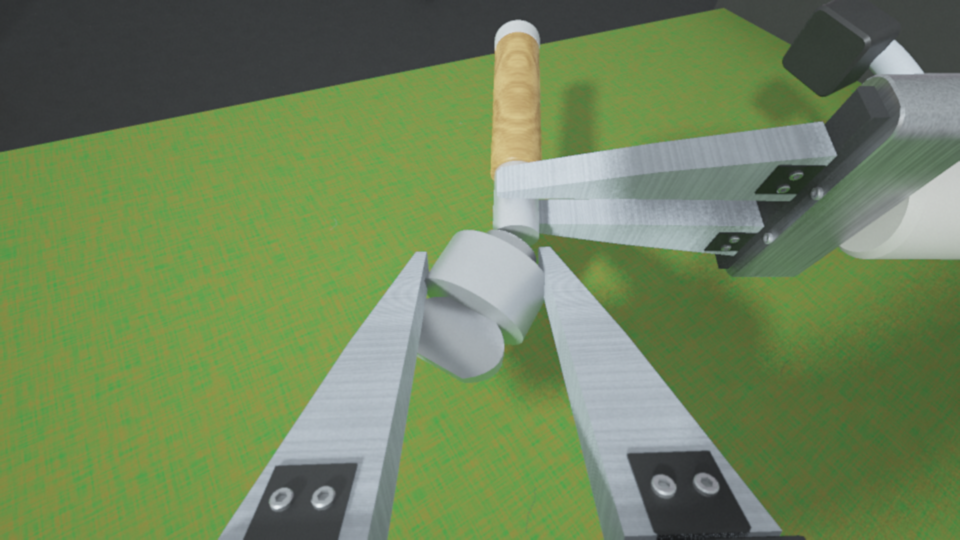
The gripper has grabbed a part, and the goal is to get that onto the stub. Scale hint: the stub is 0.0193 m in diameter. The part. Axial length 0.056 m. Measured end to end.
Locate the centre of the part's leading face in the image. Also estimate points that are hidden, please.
(510, 248)
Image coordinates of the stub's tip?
(515, 237)
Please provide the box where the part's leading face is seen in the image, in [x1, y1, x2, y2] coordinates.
[485, 229, 536, 266]
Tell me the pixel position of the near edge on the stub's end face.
(516, 224)
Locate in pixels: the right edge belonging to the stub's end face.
(539, 237)
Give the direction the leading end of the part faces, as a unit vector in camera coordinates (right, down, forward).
[0.49, -0.79, 0.36]
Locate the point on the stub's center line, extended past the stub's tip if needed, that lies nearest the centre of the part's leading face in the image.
(515, 248)
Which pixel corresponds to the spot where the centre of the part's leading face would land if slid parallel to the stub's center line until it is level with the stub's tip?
(510, 236)
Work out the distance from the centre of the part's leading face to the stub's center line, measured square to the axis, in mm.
2
